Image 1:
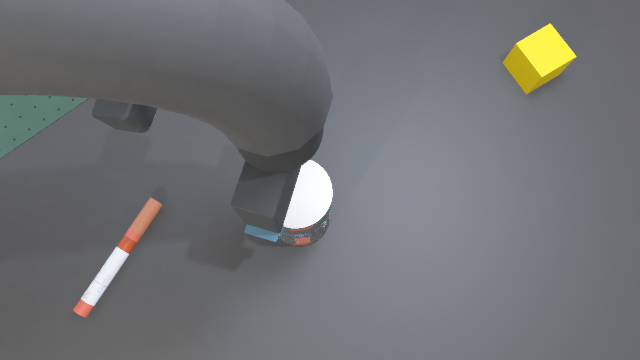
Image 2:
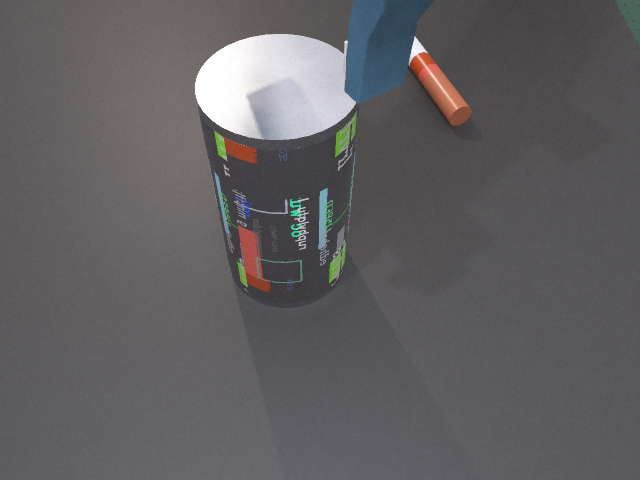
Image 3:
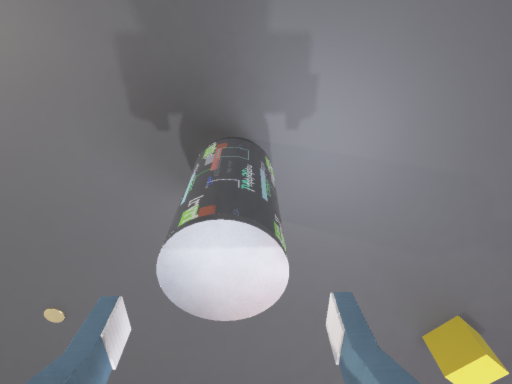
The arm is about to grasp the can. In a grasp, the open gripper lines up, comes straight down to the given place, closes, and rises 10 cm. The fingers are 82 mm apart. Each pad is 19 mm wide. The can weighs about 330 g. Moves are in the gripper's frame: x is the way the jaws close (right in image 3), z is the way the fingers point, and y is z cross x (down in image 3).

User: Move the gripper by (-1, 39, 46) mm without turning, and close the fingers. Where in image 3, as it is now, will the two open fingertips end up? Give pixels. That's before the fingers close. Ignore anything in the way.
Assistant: (165, 297) and (302, 294)

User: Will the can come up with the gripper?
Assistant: No.
